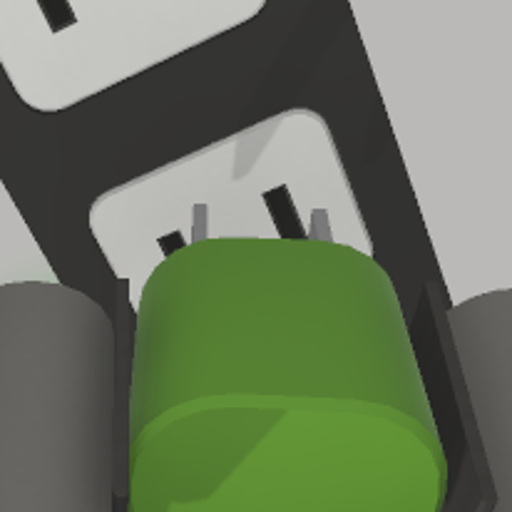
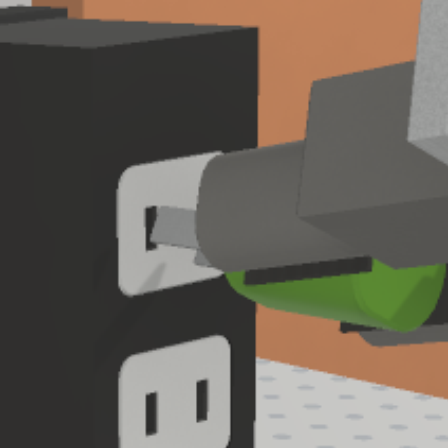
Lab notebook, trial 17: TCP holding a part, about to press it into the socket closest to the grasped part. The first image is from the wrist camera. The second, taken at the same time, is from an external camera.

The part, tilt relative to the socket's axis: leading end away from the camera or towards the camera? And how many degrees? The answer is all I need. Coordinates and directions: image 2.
Towards, 3.4°
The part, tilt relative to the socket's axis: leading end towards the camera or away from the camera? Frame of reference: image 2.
Towards
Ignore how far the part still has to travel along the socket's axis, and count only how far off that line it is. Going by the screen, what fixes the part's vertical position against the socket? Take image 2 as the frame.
Bring it higher
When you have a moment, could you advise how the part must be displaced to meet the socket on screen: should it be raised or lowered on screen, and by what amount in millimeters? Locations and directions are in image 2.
Raised, 2 mm
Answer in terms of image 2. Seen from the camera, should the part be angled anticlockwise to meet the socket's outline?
Yes
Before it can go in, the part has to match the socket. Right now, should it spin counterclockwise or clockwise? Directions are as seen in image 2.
counterclockwise
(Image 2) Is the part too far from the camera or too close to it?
Too close to the camera, by 3 mm.
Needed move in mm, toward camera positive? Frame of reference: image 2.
-3 mm
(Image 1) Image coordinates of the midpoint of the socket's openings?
(232, 239)
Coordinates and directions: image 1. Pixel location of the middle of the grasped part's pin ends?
(256, 231)
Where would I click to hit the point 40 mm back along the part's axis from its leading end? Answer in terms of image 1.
(279, 462)
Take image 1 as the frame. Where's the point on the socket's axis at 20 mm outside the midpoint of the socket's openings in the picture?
(249, 330)
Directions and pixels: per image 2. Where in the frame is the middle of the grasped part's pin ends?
(177, 235)
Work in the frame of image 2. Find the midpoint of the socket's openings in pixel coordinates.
(177, 223)
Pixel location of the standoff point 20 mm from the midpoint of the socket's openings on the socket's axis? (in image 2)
(267, 237)
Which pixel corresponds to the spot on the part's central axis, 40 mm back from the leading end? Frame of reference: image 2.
(380, 265)
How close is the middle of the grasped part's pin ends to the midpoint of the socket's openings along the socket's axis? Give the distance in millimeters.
3 mm
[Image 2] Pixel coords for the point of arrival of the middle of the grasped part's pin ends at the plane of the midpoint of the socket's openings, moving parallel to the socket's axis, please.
(164, 233)
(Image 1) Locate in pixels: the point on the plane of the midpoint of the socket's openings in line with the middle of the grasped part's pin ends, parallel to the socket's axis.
(253, 219)
